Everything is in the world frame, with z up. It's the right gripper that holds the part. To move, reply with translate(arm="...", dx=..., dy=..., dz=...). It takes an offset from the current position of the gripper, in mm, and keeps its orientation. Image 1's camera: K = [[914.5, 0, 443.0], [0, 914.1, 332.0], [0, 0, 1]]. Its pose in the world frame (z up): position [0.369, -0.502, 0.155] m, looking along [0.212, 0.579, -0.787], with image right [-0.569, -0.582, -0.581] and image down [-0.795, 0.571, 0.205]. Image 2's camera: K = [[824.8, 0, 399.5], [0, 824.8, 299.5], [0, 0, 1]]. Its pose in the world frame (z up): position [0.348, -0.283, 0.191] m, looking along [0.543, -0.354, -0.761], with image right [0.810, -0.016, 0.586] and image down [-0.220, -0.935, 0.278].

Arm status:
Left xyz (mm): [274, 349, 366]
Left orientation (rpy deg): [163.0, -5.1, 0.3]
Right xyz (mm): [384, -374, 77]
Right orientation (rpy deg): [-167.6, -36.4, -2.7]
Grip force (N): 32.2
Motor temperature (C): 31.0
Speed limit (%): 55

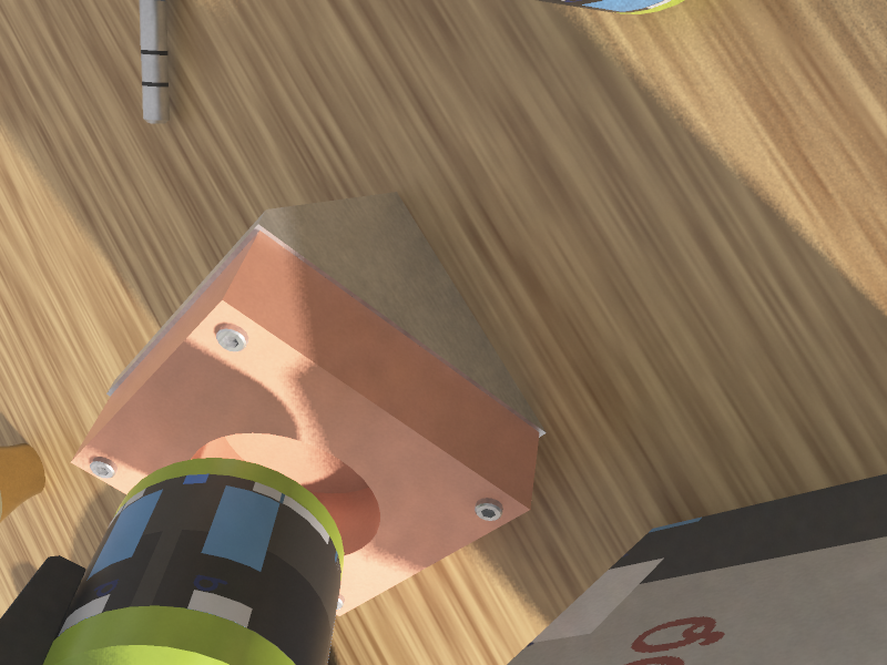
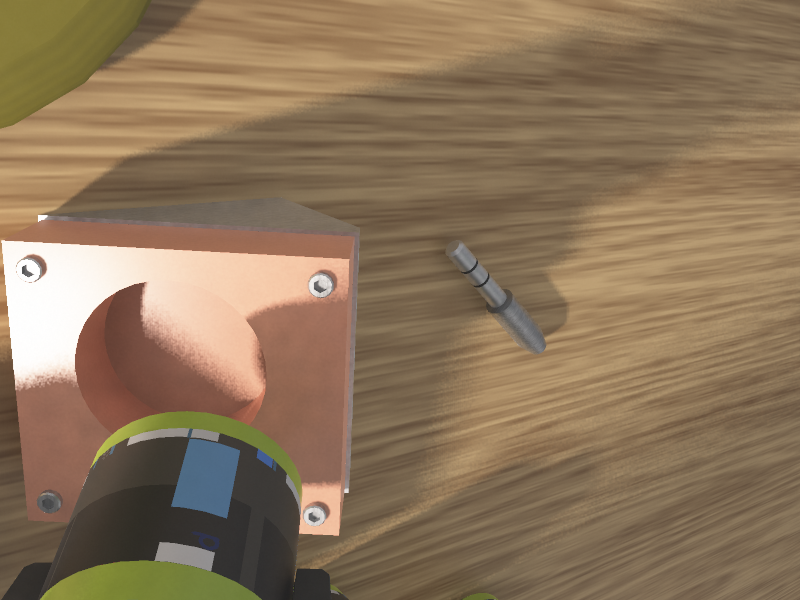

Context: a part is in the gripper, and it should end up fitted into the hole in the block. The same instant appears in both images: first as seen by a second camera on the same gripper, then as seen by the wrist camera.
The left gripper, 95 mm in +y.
translate(arm="left", dx=0, dy=95, dz=0)
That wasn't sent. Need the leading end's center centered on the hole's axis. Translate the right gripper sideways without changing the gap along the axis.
translate(arm="right", dx=-8, dy=13, dz=-6)
